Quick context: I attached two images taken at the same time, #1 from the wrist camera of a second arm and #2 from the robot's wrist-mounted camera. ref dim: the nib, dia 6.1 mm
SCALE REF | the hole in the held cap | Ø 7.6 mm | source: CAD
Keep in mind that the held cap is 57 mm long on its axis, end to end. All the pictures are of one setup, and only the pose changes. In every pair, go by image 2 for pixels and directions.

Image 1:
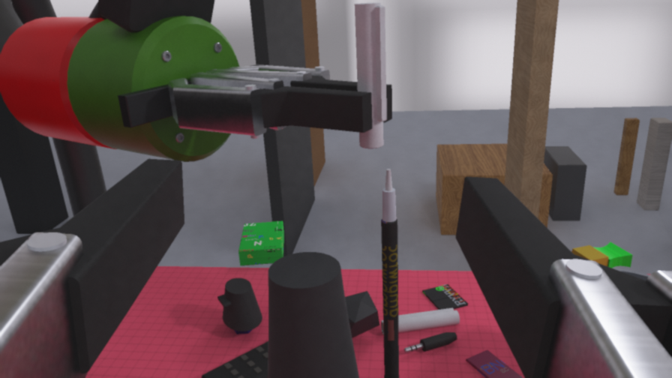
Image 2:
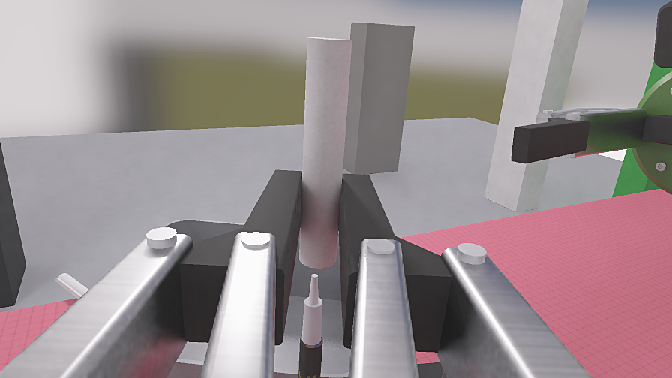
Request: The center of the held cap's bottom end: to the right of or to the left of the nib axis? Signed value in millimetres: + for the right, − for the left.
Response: 1

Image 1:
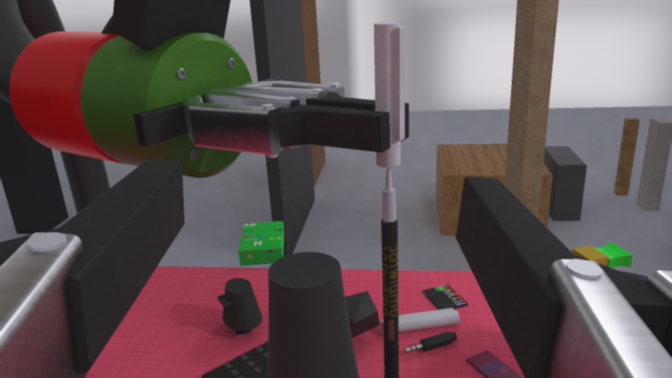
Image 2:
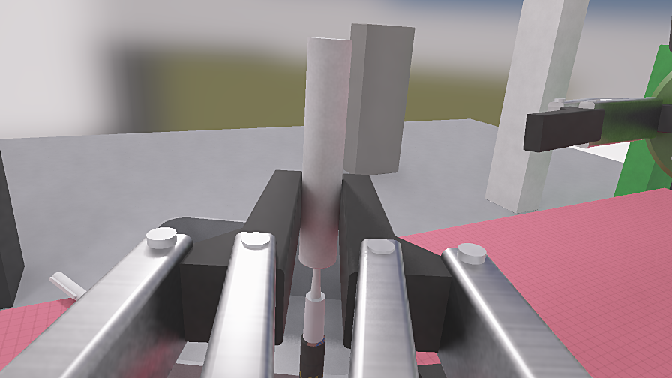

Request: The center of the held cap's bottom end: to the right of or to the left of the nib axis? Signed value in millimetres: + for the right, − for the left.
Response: 0

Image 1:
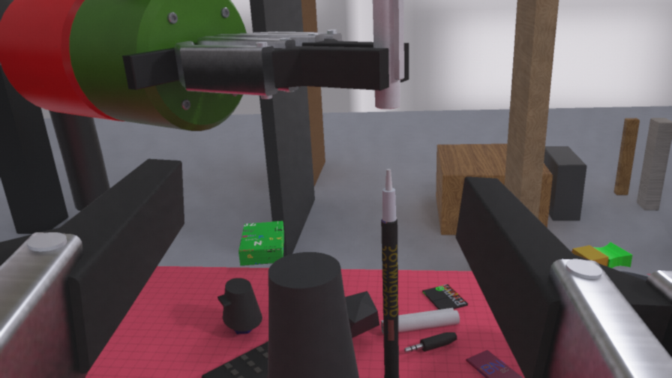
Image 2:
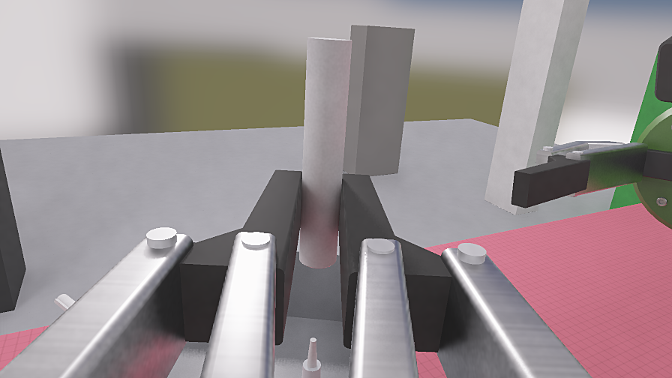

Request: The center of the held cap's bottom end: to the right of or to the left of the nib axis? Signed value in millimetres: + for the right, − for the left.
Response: 0

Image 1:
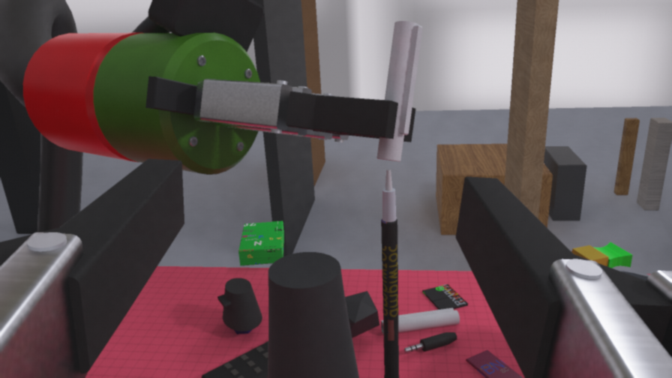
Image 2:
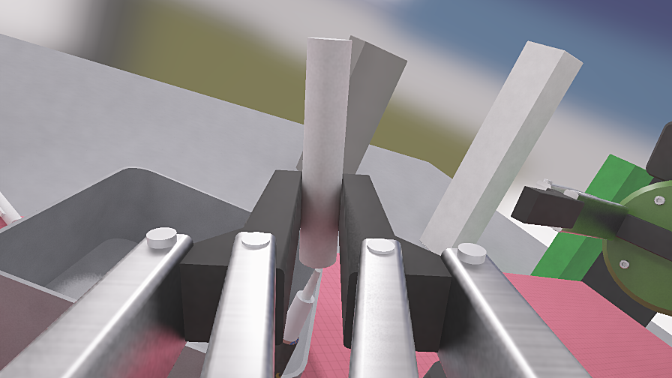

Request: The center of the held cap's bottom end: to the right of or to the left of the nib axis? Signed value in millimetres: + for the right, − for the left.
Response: -1

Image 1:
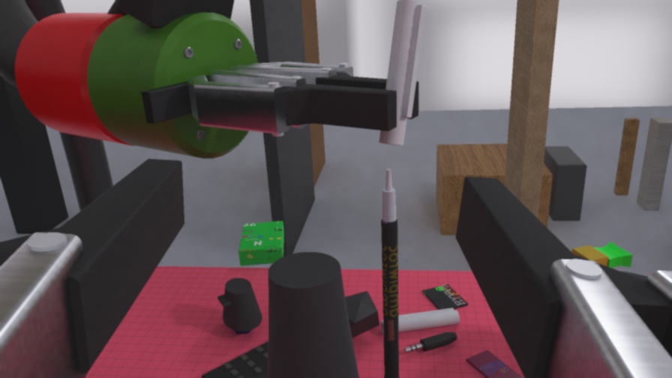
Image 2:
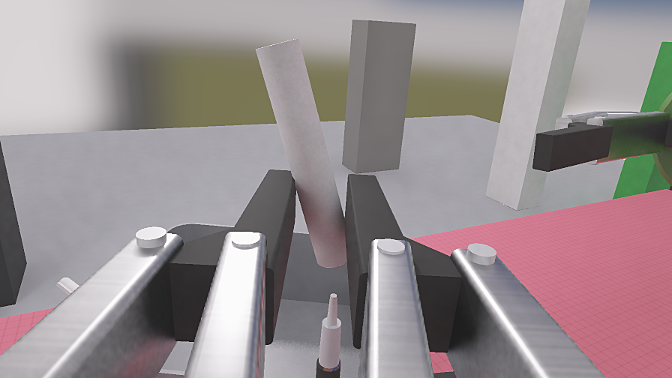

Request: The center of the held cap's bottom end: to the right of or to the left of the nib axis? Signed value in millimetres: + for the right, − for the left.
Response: 0

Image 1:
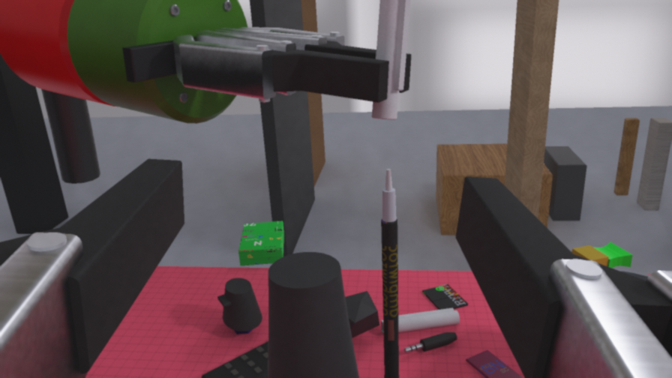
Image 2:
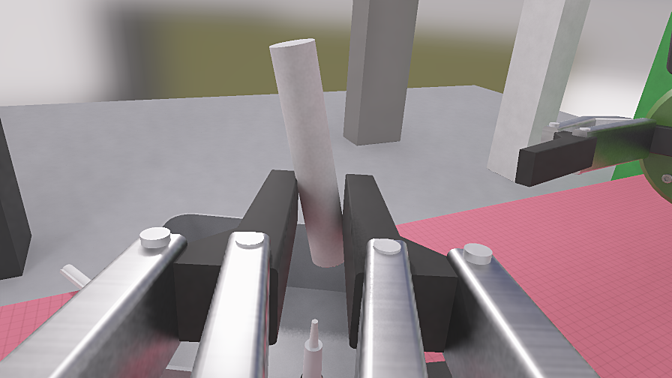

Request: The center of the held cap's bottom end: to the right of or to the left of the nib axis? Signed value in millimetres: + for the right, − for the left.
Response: 3
